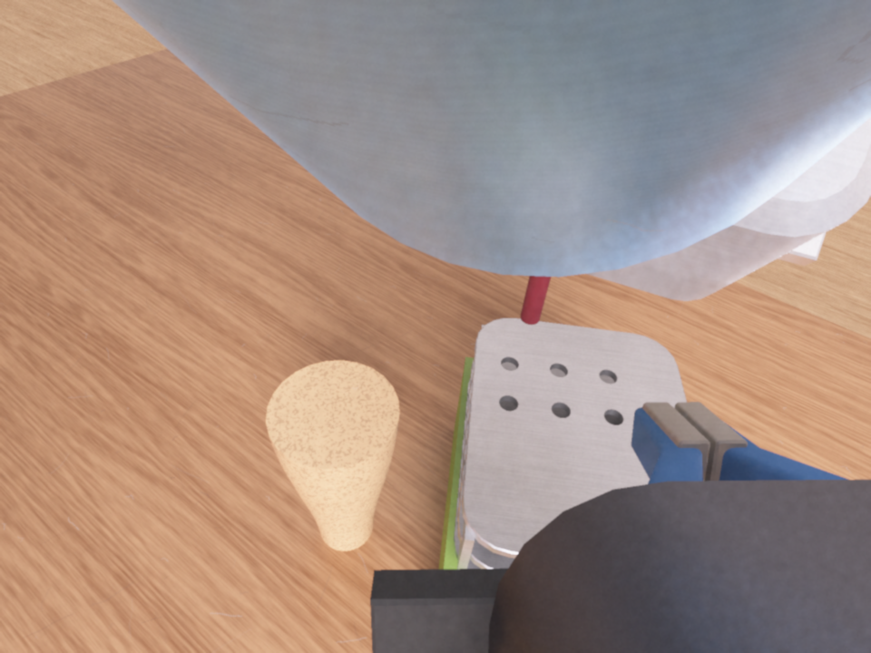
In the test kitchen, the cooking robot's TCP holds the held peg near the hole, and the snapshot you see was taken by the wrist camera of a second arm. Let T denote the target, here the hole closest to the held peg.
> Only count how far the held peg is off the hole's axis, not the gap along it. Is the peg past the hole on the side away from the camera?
No
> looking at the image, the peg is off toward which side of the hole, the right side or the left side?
the right side
